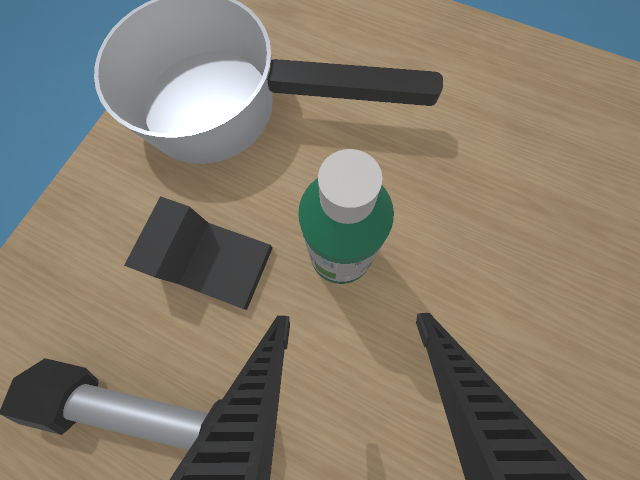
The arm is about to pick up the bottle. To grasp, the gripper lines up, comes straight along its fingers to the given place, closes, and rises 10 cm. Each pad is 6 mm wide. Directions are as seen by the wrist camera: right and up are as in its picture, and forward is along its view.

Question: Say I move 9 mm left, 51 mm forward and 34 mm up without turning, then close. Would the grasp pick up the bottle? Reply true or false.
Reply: false

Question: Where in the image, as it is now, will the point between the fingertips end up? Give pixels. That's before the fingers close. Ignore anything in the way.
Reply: (331, 246)

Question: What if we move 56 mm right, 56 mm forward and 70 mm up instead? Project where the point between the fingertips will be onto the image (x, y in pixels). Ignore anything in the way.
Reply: (431, 190)

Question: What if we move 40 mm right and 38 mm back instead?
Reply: (474, 345)

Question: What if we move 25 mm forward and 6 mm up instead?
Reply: (348, 297)

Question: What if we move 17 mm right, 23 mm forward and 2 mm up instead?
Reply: (379, 305)
